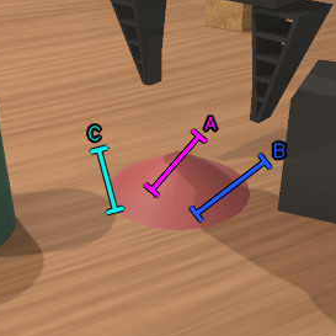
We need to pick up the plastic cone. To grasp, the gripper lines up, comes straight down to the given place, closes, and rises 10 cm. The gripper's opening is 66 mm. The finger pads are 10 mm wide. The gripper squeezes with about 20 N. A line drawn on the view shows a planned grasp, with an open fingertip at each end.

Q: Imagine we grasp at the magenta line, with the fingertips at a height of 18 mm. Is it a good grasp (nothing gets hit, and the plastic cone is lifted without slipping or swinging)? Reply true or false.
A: false
